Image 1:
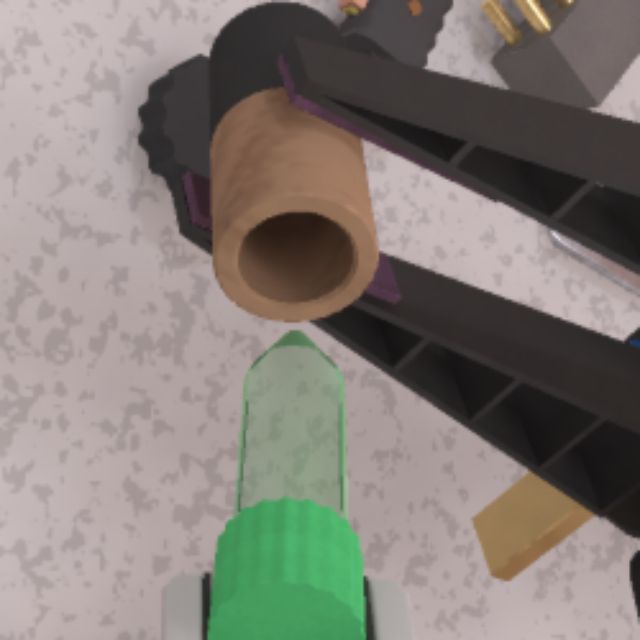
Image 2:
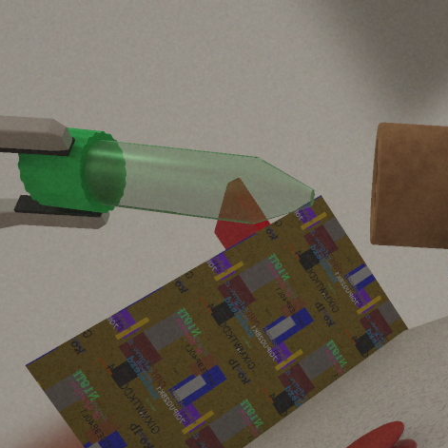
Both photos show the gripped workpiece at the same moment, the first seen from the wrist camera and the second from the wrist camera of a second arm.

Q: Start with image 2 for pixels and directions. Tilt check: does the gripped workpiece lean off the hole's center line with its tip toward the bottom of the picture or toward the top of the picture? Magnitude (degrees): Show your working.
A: Tip at (312, 197)
50 mm back along its center line: (63, 168)
If it were straight, that would be at (35, 181)
The difference has a component of 14.7 px toward the top of the picture
At about 5.58 px/mm, that's 14.7 / 5.58 = 2.6 mm
Its rear end leans asin(2.6 / 50) = 3° that way, so its tip points toward the bottom of the picture
Answer: Down, 3°
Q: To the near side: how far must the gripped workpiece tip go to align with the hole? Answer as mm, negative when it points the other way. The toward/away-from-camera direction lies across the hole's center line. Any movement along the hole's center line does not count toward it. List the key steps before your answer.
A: Image 2: tip at (312, 197), hole at (374, 185)
Image 1: tip at (295, 339), hole at (295, 261)
Let g be the gap along the axis, d the offset away from image 2's camera, and s the offset downward in image 2
s ≈ 2.9 mm
In image 2 it looks 11.0 mm out along the axis: 1.0 g + 0.04 d = 11.0
In image 1 it looks 9.8 mm out along the axis: 0.63 g - 0.63 d + 0.46 s = 9.8
Solving: g = 11.1 mm, d = -2.3 mm
Answer: -2.3
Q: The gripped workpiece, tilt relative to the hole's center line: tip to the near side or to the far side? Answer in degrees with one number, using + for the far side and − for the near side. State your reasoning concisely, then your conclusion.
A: If it were straight, the gripped workpiece would be seen about 94° from end-on
It's seen about 104° from end-on
Its rear end leans 104 - 94 = 10° to the far side, so its tip points to the near side
Answer: -10
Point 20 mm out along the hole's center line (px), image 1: (305, 365)
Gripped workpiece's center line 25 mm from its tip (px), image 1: (291, 459)
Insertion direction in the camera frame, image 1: [-0.01, -0.70, 0.71]
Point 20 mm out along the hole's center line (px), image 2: (266, 178)
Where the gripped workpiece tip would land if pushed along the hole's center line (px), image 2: (373, 201)
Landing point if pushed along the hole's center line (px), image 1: (290, 283)
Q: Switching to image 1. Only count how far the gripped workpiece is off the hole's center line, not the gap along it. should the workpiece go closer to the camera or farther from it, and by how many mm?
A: closer to the camera, 3.6 mm
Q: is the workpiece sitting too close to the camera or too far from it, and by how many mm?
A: too far from the camera, 3.6 mm
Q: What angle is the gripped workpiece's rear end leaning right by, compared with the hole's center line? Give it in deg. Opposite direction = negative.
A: -3
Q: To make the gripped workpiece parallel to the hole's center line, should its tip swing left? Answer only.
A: Yes
